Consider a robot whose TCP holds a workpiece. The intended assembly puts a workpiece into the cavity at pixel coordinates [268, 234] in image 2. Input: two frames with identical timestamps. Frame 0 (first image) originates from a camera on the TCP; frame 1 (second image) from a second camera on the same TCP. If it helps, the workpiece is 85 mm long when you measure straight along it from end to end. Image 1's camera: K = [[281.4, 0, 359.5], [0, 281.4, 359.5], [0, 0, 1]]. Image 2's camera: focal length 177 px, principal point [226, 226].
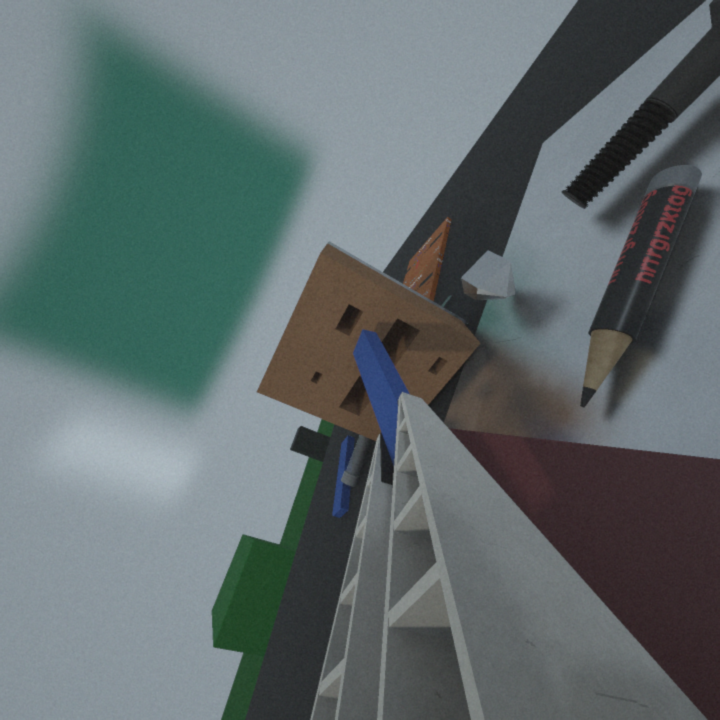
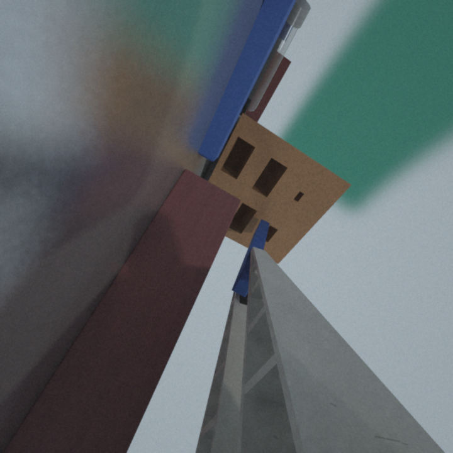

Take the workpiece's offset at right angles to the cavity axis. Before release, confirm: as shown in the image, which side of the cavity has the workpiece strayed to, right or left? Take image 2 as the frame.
Left
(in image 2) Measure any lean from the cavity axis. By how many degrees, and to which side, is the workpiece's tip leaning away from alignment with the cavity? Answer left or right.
10 degrees, right
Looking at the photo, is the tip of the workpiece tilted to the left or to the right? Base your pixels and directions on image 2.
To the right.
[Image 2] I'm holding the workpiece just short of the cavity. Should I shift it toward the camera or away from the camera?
I should shift it away from the camera.
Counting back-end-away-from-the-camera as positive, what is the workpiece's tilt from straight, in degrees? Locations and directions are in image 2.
-8 degrees
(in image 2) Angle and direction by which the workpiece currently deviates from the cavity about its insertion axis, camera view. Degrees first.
9° counterclockwise
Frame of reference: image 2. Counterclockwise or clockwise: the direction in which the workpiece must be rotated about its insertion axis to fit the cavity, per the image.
clockwise
